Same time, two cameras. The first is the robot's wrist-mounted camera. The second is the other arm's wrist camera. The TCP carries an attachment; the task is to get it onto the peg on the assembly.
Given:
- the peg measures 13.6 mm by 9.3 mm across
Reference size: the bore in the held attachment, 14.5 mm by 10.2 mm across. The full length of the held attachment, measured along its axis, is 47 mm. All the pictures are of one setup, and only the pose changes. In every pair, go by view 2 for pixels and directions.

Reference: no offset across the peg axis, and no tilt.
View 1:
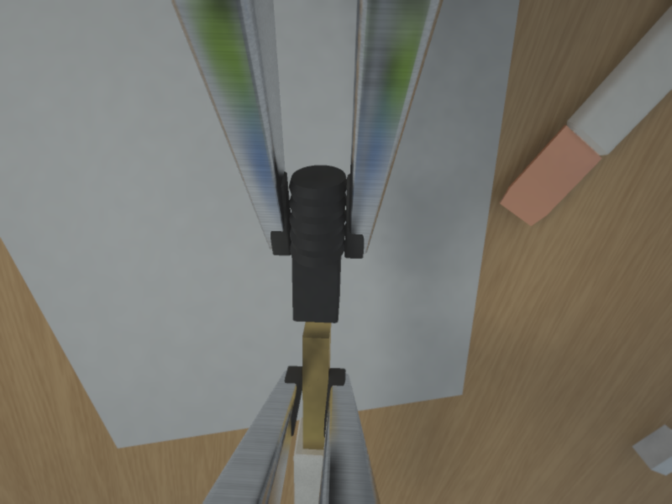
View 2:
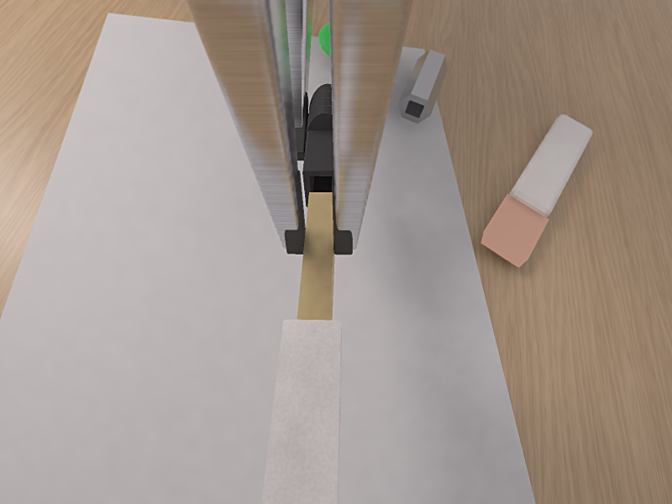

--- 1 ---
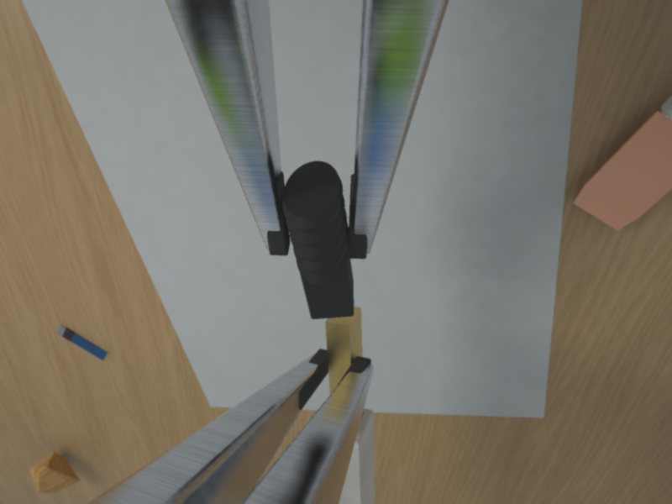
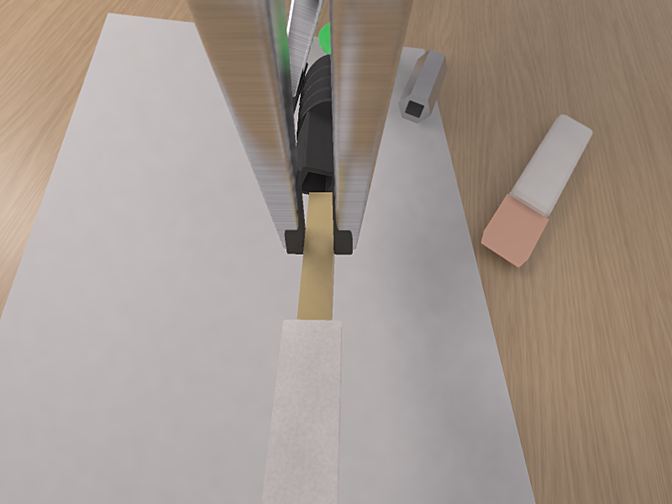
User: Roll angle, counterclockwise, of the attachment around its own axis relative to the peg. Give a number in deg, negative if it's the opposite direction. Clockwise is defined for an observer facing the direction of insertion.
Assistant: 19

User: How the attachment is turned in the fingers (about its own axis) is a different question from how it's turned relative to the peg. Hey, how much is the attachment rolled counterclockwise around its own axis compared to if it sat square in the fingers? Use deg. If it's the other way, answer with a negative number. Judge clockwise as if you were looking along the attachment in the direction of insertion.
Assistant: 2

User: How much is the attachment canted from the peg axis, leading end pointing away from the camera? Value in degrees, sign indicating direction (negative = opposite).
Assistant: 17

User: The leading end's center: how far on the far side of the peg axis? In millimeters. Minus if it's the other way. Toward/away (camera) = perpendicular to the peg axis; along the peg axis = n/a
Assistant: -3

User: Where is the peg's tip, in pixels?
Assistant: [323, 205]

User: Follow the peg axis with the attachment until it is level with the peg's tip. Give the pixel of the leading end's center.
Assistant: [315, 199]

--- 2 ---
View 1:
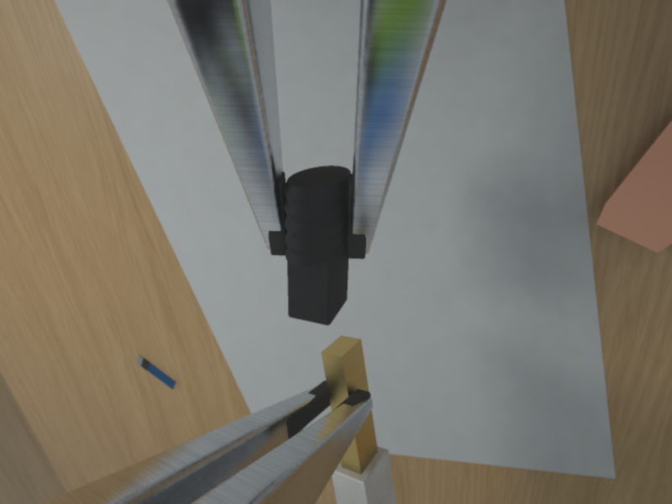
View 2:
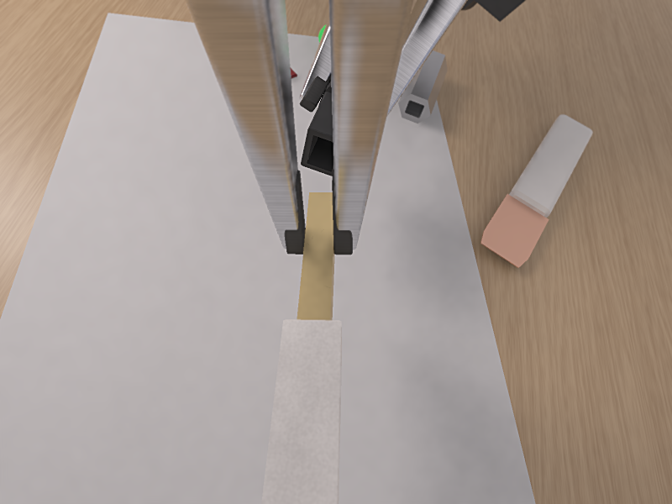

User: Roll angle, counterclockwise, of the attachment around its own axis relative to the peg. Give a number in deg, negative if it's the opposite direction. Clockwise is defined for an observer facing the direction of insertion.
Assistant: 14

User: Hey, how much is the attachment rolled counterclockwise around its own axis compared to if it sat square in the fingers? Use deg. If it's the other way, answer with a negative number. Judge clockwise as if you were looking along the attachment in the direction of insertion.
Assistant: -17

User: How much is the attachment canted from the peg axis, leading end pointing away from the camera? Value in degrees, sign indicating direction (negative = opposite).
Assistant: 2

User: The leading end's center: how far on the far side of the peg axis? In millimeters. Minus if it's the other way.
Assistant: -8

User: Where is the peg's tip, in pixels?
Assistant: [323, 205]

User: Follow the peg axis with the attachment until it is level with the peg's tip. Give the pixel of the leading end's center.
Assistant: [320, 189]

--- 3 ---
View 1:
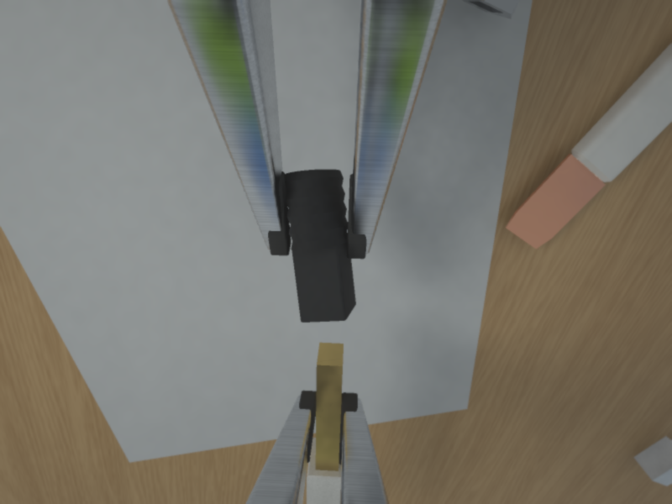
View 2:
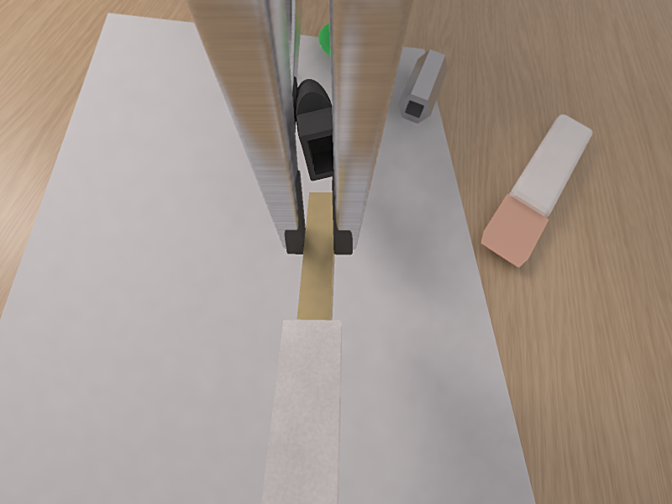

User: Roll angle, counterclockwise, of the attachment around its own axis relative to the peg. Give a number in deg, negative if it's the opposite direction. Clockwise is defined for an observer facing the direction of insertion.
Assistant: -9

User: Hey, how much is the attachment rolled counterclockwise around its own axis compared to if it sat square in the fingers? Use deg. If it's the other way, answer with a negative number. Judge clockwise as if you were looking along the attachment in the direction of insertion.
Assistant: -11

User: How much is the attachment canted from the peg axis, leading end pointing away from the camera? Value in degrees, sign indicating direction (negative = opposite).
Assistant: -16

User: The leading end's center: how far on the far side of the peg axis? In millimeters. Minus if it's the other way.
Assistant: -6

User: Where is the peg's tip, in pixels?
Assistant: [323, 205]

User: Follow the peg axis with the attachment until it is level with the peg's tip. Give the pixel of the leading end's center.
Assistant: [321, 194]

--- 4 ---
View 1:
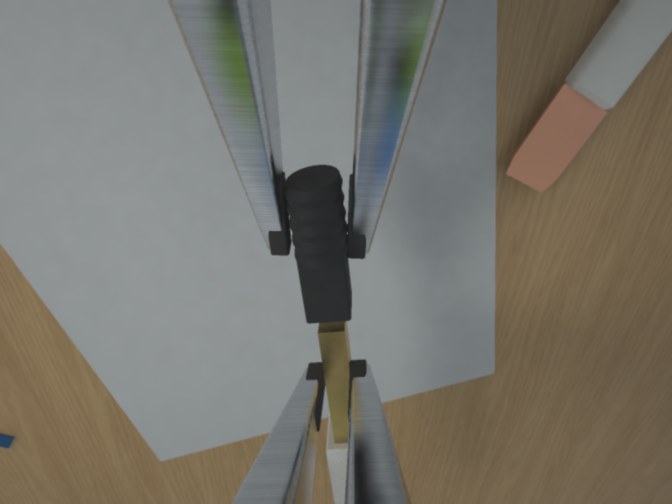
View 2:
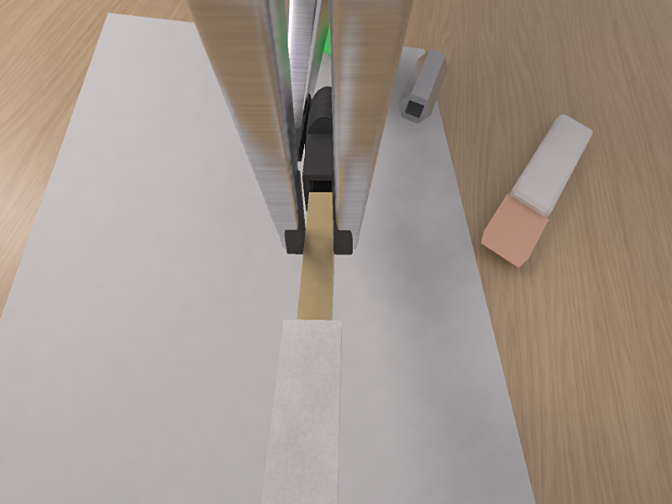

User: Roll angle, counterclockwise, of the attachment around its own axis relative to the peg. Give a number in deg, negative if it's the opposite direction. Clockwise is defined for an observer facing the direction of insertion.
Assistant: 0

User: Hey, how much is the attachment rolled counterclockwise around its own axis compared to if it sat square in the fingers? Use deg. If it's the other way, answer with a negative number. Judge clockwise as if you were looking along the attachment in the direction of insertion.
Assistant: 0

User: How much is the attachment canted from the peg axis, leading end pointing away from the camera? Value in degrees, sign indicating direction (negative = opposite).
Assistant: 0

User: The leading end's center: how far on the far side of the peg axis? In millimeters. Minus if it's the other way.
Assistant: 0

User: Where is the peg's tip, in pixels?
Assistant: [323, 205]

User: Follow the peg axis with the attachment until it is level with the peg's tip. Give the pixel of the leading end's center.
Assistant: [323, 205]
